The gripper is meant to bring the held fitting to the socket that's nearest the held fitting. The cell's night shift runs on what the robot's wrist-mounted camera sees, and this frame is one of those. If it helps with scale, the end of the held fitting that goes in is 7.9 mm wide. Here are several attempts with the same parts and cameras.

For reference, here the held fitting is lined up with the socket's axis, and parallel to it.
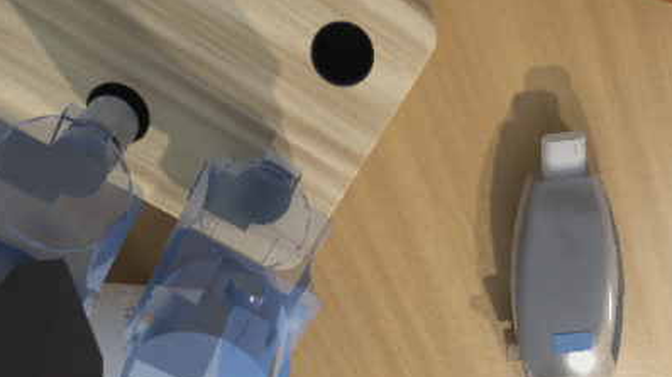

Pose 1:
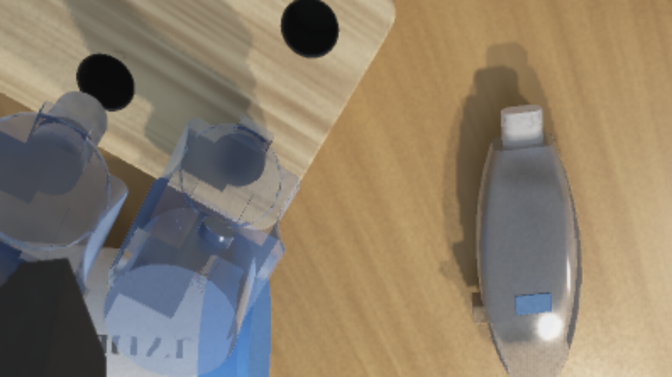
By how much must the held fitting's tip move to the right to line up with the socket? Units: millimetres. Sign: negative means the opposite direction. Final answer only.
-1.9
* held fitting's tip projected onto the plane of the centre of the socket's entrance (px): x=115, y=77

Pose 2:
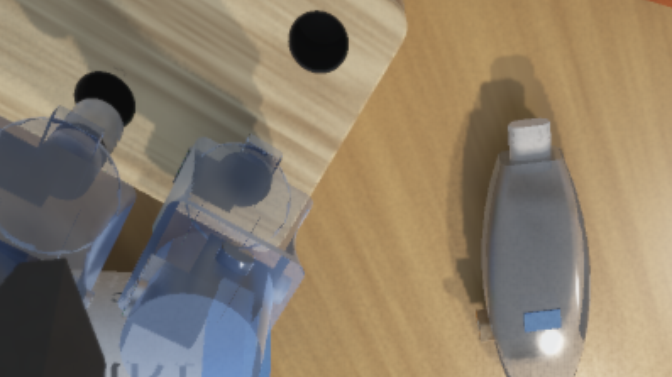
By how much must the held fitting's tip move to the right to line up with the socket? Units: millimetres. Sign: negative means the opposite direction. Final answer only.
-1.6
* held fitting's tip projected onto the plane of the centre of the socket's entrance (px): x=114, y=100
